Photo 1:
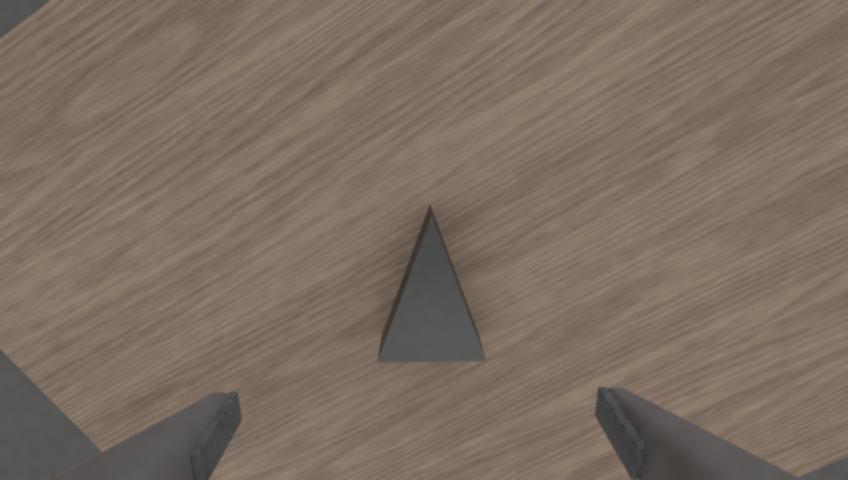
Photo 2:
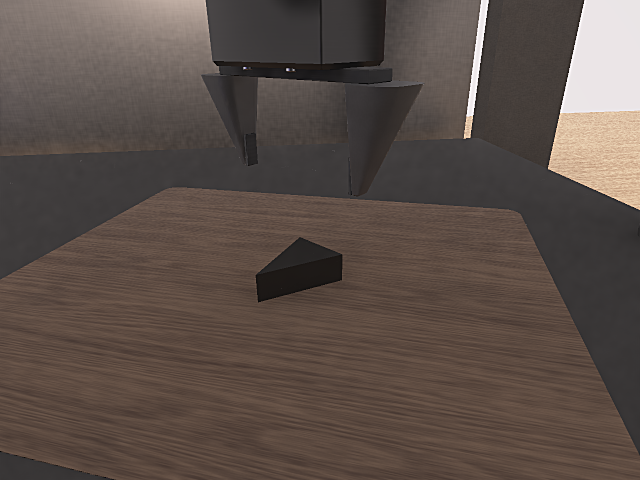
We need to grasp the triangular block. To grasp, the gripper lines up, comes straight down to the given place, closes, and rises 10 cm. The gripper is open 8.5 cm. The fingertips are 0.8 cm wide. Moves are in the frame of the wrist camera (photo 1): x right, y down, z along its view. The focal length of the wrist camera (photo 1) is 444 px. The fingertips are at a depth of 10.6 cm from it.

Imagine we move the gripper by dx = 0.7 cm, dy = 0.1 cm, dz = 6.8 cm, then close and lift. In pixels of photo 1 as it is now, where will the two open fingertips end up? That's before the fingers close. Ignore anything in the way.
(330, 342) and (547, 339)

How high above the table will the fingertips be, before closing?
0.9 cm

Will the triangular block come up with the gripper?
Yes

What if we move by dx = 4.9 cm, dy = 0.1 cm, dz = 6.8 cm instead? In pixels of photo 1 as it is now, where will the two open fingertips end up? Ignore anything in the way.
(436, 343) and (652, 341)

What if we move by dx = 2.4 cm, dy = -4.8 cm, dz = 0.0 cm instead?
(340, 204) and (693, 202)

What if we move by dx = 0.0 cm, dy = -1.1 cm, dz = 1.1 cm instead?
(257, 348) and (580, 345)

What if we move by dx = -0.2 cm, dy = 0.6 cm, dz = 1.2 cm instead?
(250, 411) and (570, 407)

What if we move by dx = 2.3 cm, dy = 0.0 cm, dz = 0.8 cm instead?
(344, 393) and (672, 389)

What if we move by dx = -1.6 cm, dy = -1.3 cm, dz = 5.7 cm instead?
(261, 310) and (492, 308)

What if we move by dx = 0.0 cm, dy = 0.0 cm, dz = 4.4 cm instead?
(294, 356) and (545, 353)
